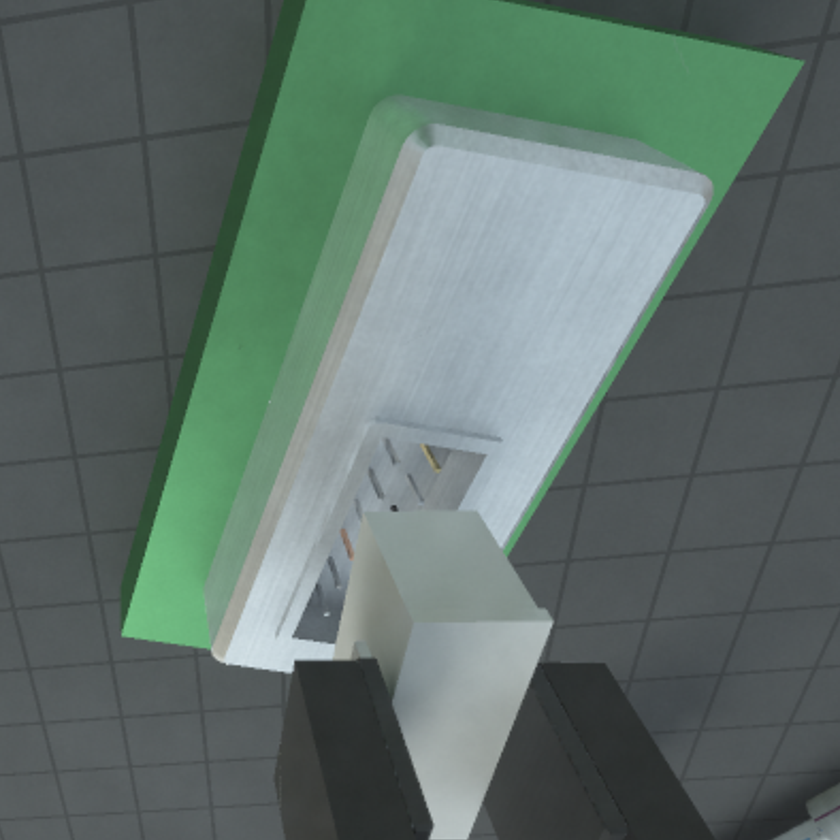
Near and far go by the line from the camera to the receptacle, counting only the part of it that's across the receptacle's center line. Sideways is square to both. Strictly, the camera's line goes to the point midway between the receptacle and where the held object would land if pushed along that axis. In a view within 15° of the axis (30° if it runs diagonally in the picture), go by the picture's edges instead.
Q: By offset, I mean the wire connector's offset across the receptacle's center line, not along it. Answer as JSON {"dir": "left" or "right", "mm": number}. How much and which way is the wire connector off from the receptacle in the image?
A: {"dir": "left", "mm": 2.0}

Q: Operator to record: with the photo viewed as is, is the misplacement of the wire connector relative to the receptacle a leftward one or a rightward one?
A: Leftward

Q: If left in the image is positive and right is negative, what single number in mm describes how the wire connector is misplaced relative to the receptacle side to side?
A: +2.0 mm

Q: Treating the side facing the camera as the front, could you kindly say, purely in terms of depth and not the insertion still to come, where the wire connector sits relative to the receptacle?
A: Behind it

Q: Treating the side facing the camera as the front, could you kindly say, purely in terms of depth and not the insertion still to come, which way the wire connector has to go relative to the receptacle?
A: Toward the front

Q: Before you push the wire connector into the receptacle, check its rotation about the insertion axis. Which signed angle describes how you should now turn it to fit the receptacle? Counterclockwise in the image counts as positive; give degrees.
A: -11°
